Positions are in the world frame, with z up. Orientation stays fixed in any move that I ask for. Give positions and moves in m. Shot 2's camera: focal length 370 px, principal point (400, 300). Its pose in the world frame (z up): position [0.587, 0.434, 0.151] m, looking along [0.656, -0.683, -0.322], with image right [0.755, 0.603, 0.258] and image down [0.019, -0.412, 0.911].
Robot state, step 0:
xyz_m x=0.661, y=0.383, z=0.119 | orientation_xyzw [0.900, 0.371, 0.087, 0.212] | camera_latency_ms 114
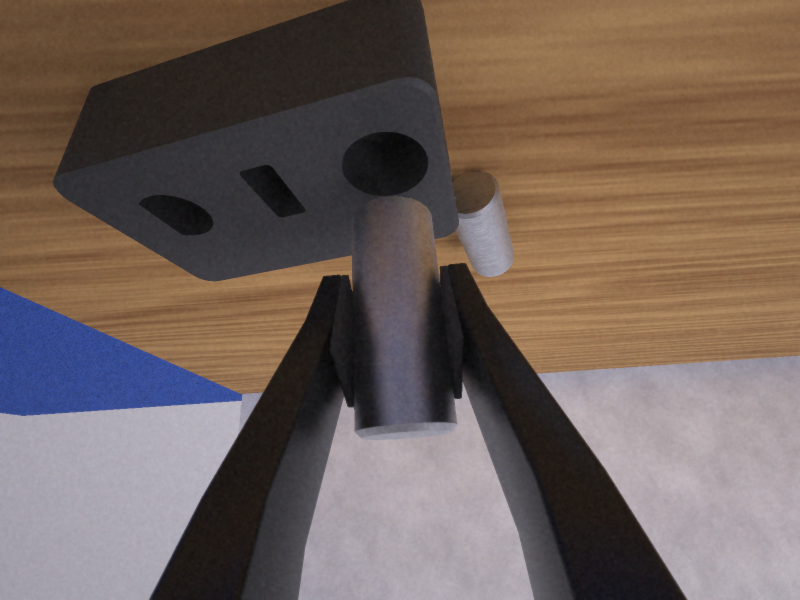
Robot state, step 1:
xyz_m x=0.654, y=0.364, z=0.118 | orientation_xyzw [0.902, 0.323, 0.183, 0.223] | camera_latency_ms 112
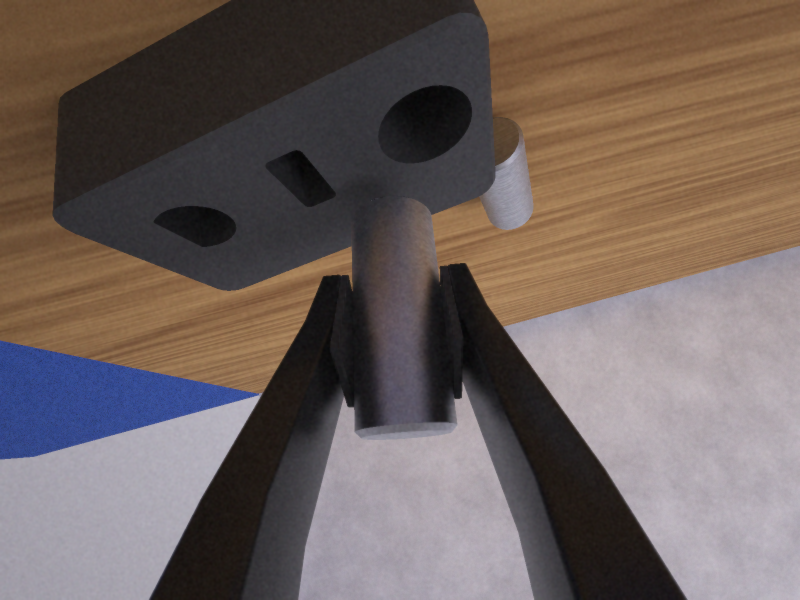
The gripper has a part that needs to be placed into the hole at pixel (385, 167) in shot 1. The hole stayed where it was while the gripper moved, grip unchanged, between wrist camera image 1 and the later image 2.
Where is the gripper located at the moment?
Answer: x=0.654, y=0.364, z=0.118
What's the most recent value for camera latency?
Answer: 112 ms
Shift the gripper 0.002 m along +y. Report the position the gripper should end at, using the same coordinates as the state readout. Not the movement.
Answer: x=0.654, y=0.366, z=0.118
